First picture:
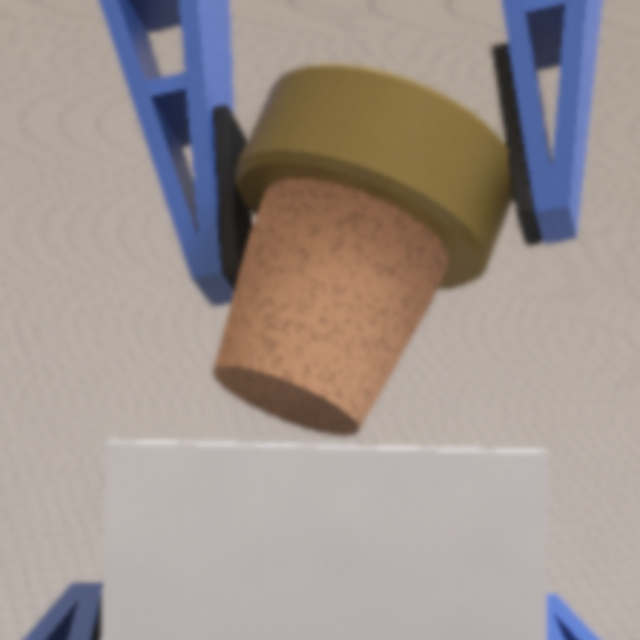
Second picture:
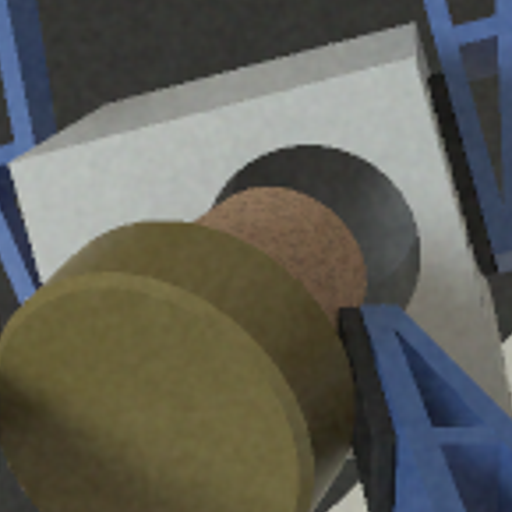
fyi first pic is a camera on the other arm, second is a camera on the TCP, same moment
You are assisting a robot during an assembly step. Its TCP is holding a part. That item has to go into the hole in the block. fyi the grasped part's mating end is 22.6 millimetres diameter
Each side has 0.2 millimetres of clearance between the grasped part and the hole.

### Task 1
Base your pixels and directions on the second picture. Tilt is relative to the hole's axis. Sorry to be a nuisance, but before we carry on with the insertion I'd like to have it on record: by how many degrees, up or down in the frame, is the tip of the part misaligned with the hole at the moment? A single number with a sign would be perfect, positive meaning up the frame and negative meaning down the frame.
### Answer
+16°
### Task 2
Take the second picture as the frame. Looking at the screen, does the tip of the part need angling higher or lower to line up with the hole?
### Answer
Lower
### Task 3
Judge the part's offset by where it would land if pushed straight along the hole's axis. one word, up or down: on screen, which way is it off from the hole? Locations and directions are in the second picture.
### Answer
down
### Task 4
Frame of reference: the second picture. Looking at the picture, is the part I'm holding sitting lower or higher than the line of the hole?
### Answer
lower
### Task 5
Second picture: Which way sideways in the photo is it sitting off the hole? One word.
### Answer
left
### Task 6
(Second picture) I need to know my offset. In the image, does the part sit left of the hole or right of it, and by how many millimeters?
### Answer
Left of it, 3 mm
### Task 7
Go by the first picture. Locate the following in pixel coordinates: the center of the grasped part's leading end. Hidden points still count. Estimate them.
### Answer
[285, 401]
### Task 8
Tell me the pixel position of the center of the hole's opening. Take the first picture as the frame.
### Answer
[261, 446]
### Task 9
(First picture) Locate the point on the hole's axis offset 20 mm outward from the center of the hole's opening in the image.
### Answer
[264, 271]
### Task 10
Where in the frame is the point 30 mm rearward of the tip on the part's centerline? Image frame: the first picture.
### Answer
[379, 173]
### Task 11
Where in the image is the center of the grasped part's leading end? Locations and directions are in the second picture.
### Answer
[282, 266]
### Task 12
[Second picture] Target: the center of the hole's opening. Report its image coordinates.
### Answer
[310, 252]
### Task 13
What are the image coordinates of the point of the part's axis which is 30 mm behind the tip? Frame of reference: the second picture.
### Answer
[165, 409]
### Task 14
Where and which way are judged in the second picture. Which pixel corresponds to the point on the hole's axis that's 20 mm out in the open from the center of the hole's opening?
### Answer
[299, 287]
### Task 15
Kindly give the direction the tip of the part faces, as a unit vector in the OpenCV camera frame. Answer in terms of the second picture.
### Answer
[0.47, -0.33, 0.82]
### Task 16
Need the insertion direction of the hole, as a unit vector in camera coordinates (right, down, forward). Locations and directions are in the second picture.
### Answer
[0.20, -0.05, 0.98]
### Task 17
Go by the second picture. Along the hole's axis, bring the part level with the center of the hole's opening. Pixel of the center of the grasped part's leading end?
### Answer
[286, 257]
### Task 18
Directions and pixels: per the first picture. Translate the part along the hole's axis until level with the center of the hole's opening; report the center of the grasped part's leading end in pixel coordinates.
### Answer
[284, 447]
